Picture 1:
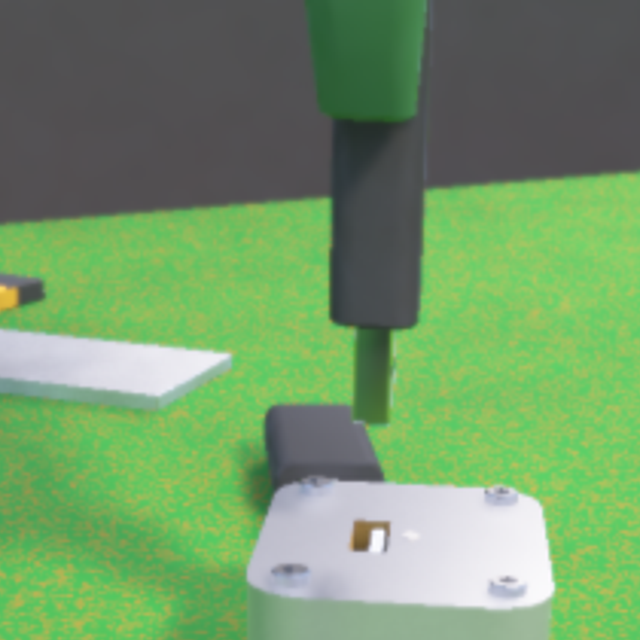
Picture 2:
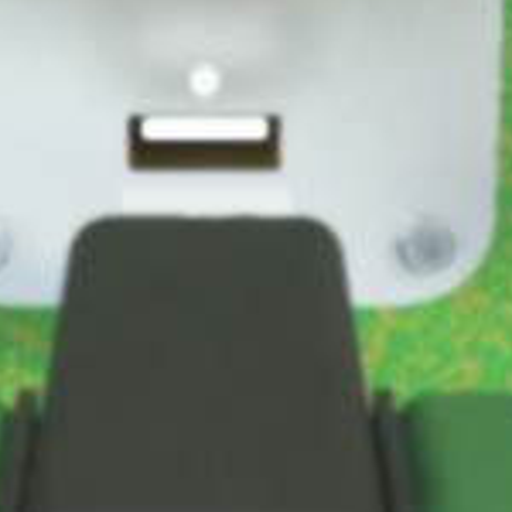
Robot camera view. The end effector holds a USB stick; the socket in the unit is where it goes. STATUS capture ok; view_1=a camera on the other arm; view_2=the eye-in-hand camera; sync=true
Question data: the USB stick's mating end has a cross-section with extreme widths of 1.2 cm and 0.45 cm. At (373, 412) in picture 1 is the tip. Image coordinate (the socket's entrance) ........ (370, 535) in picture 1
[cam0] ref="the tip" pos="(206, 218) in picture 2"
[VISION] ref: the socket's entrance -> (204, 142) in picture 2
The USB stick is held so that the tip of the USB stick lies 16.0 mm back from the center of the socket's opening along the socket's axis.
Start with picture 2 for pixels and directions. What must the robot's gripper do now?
It's lined up and straight, so guide it straight in.
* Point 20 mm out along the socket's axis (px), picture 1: (374, 380)
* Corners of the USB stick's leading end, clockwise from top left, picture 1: (358, 400), (393, 402), (389, 426), (351, 424)
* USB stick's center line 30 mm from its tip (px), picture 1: (380, 158)
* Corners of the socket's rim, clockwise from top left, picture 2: (126, 113), (282, 113), (281, 171), (127, 171)
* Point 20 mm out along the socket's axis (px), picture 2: (204, 238)
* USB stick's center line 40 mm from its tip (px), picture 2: (204, 496)
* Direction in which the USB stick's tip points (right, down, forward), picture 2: [0.00, -0.23, 0.97]
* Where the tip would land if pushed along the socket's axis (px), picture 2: (206, 143)
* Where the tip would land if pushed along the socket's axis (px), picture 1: (369, 536)
